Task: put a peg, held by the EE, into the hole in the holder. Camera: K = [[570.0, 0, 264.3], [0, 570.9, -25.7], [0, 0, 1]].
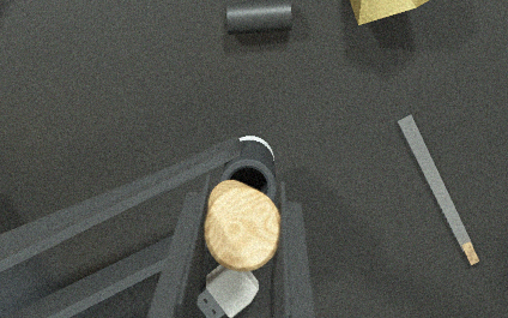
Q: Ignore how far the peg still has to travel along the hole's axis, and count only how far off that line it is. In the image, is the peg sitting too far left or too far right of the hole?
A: Left
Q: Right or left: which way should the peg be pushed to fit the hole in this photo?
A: It should be pushed to the right.
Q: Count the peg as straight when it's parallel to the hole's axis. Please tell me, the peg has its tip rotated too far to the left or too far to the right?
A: Too far to the left.
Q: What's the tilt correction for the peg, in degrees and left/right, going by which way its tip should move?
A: 2.7° right
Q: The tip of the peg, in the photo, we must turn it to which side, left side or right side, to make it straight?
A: right
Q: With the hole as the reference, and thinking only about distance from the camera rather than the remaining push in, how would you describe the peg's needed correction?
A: Closer to the camera
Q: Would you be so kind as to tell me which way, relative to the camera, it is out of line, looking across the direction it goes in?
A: Away from the camera
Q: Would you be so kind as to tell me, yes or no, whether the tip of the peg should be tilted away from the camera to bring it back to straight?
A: No
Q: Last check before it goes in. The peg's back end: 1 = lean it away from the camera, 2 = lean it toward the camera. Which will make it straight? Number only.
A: 1
